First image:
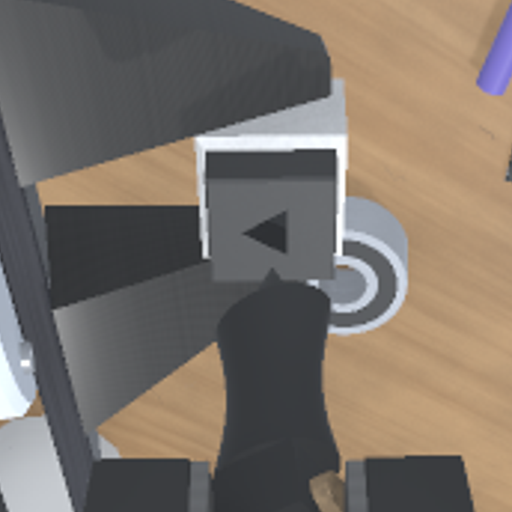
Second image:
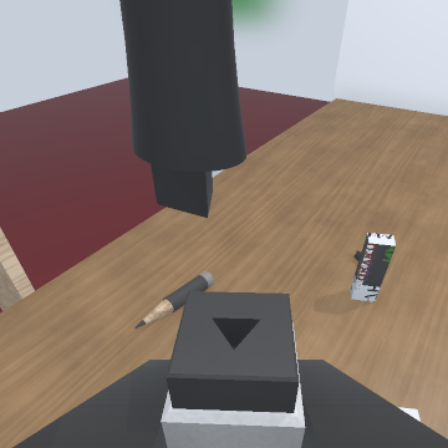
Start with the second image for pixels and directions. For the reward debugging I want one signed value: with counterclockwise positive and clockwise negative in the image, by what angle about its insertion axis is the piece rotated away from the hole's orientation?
32°

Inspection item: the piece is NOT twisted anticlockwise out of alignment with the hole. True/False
False

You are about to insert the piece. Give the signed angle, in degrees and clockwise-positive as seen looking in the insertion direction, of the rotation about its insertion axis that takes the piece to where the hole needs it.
+32°

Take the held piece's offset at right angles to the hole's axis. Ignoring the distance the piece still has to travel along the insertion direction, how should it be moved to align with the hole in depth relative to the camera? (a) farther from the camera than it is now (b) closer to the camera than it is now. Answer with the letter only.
b

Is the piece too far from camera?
Yes

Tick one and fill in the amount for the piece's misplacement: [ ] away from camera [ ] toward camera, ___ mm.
Away from camera, 0.7 mm

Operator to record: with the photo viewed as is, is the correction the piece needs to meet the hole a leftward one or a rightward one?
Rightward

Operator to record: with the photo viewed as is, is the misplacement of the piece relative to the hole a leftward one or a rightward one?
Leftward

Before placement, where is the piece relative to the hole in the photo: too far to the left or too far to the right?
It's too far to the left.
